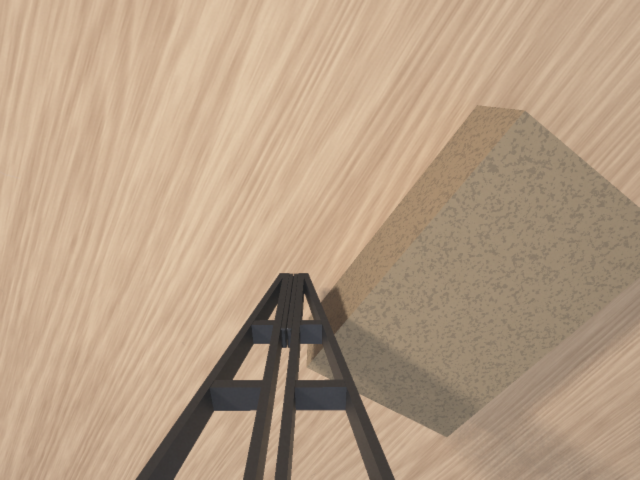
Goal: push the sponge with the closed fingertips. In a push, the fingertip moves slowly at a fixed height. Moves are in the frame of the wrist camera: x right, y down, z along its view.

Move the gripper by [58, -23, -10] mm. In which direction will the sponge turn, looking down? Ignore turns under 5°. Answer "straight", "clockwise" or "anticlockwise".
clockwise

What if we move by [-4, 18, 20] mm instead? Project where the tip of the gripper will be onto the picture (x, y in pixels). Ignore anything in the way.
[287, 315]
